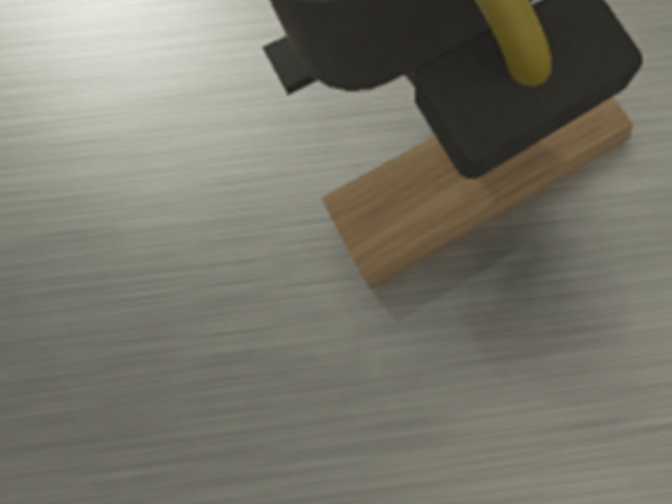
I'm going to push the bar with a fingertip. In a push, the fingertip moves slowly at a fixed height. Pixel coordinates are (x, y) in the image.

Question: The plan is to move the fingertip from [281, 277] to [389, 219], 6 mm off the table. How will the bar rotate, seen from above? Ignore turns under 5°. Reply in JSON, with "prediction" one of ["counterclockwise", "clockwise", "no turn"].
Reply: {"prediction": "no turn"}
